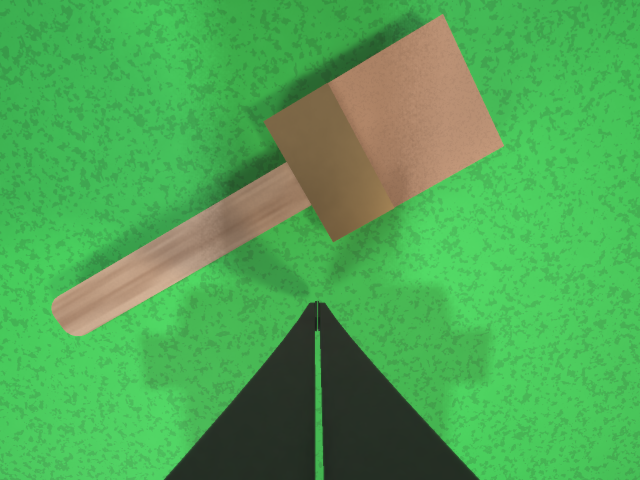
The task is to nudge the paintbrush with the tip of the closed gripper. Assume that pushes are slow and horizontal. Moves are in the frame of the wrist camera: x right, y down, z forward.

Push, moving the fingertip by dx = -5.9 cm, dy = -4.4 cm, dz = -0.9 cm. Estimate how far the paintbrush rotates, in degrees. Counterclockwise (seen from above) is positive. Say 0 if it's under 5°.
-22
